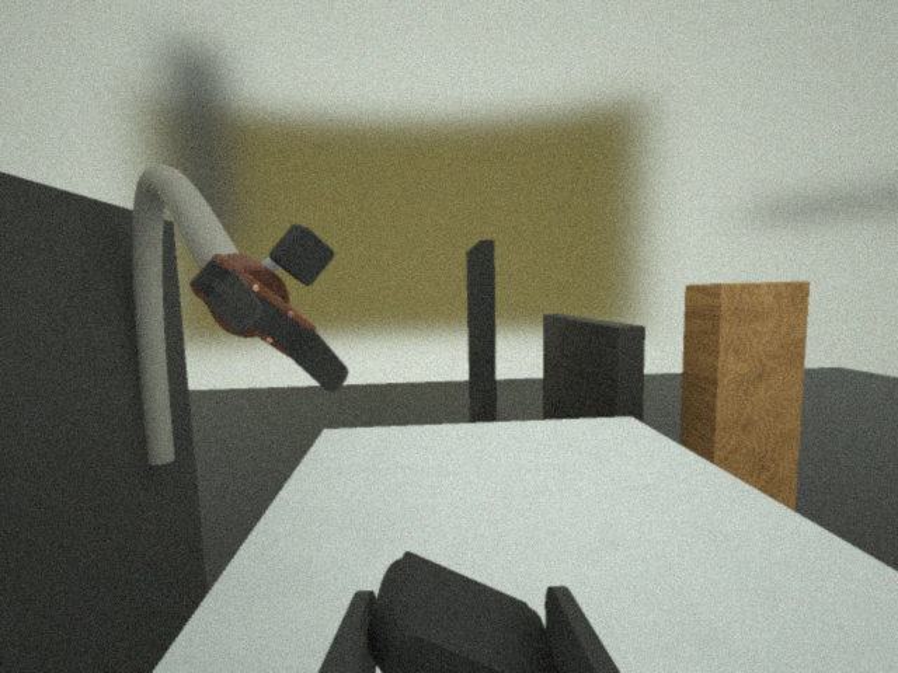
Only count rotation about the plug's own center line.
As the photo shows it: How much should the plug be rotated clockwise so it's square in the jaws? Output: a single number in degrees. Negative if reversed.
-25.0

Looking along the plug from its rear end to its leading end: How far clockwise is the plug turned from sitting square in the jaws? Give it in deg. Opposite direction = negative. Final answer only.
25.0
